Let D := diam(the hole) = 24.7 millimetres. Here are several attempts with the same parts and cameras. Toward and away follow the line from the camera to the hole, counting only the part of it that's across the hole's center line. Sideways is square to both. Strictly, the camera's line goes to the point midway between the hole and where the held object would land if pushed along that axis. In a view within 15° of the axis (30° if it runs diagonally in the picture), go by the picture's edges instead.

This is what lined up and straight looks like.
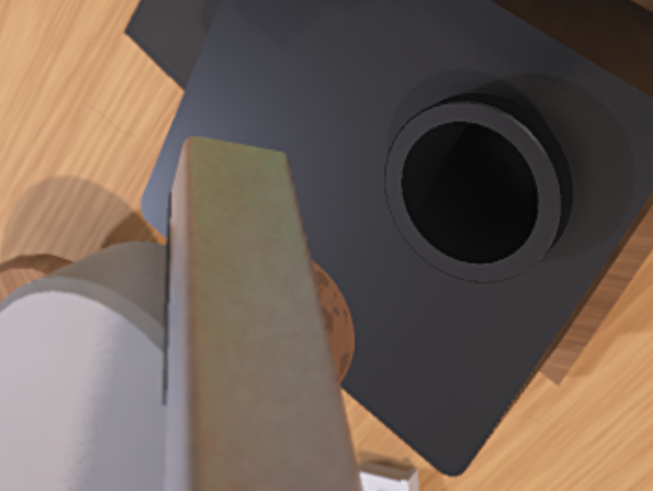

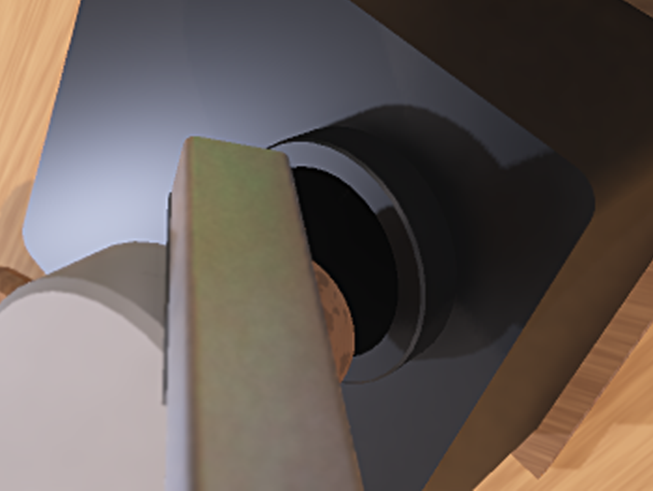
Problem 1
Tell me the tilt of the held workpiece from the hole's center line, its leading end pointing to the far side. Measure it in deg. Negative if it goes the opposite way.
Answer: 8
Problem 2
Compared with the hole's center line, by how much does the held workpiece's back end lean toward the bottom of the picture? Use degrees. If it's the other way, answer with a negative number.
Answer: 4
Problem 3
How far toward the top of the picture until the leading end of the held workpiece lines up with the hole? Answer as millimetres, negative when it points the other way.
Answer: 4.6

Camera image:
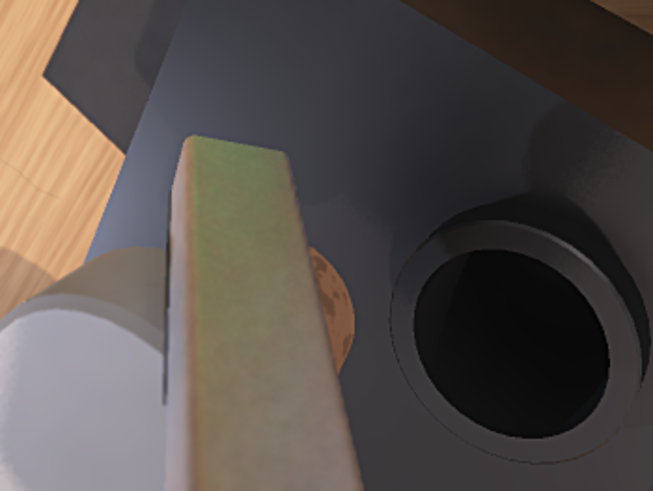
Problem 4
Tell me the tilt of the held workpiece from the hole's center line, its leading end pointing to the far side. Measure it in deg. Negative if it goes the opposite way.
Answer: -3
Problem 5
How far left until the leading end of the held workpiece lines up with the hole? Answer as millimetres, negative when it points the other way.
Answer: -22.4

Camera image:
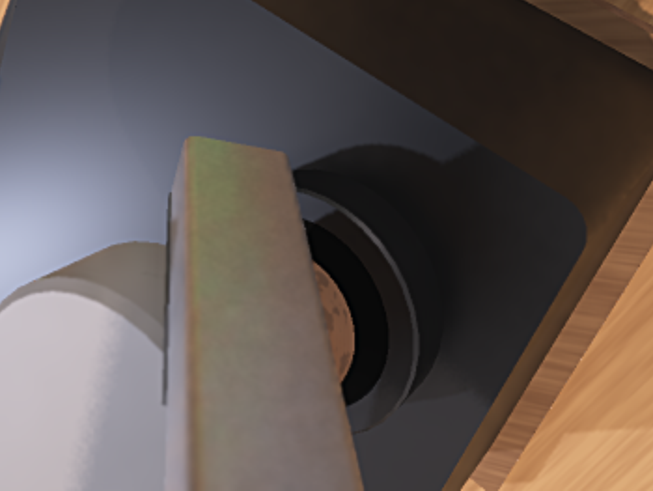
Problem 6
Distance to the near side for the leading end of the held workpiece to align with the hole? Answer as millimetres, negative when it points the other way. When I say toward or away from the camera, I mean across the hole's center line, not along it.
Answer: 0.1
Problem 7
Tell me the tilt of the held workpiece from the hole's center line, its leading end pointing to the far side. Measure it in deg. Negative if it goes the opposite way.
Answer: 2
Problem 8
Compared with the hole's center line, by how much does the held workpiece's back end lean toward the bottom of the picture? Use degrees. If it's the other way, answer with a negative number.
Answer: -1
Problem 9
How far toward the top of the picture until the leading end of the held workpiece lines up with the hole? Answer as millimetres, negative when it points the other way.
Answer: 0.0

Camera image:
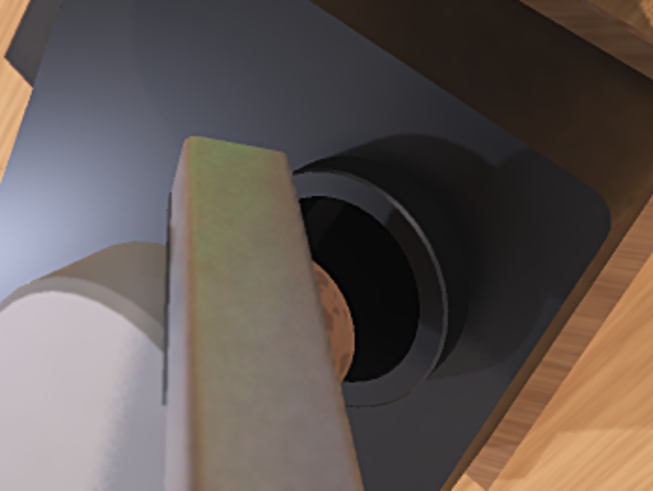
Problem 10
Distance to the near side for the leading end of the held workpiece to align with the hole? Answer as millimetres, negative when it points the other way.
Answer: -0.1
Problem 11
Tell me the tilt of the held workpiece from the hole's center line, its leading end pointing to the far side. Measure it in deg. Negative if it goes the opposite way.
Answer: -1
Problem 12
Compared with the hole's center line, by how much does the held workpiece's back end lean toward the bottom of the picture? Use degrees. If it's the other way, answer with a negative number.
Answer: 0
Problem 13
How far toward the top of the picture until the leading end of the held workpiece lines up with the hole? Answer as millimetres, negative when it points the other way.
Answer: 0.1

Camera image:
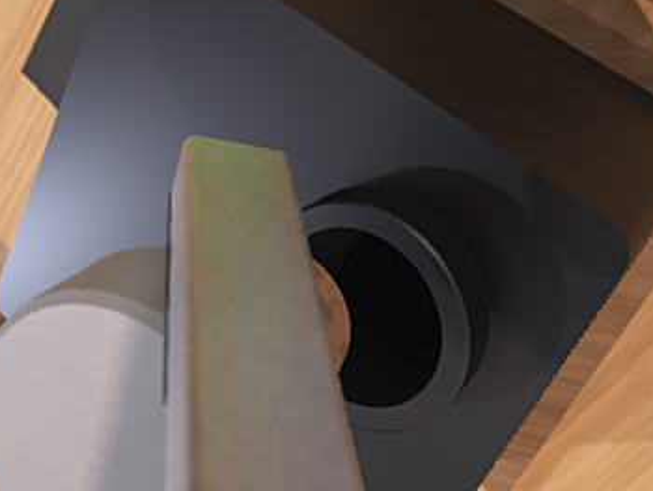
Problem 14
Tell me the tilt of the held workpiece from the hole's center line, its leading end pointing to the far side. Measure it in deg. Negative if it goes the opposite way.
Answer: 3
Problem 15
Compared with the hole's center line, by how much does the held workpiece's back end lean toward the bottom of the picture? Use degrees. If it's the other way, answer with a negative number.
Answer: 5
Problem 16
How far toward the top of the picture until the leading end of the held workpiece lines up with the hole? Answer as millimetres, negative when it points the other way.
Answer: -5.8

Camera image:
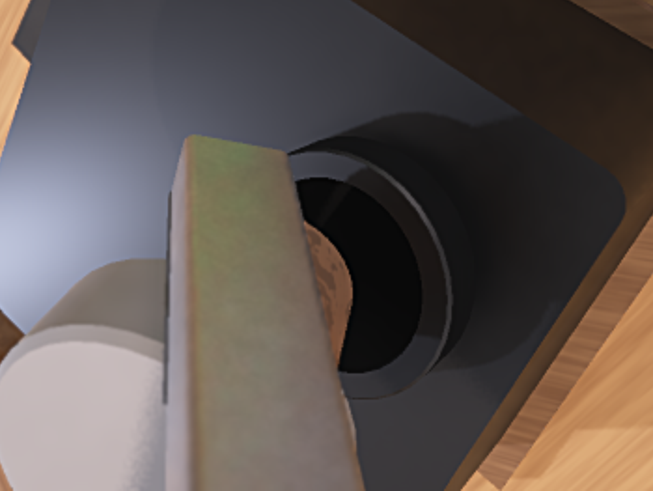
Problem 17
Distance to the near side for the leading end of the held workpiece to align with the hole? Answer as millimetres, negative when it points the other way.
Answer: 2.4
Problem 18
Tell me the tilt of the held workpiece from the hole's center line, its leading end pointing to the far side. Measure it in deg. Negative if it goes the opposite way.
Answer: 0
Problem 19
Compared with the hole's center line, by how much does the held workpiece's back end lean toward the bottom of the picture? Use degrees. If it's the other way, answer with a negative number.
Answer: 17
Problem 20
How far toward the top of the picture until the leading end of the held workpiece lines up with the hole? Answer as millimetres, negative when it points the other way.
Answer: -3.1

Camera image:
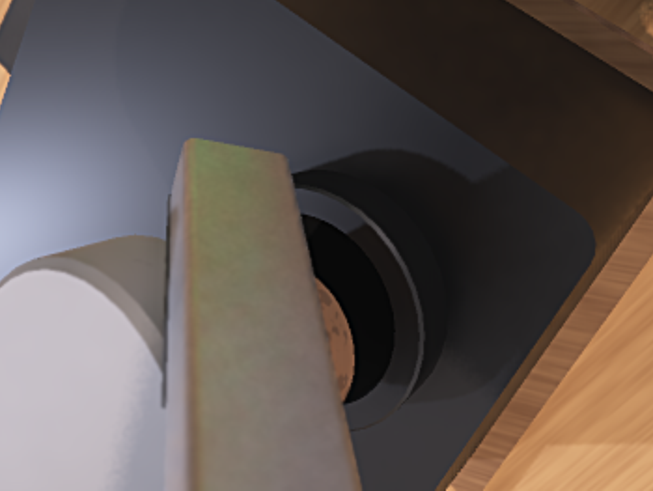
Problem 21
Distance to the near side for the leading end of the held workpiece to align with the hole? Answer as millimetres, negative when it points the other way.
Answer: -0.1
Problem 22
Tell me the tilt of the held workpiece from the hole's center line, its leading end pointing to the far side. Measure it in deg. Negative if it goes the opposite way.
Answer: -1
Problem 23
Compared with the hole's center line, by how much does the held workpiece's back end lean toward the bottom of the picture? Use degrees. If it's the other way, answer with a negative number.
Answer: -8
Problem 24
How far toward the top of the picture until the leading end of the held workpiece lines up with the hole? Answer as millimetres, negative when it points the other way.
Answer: 2.0
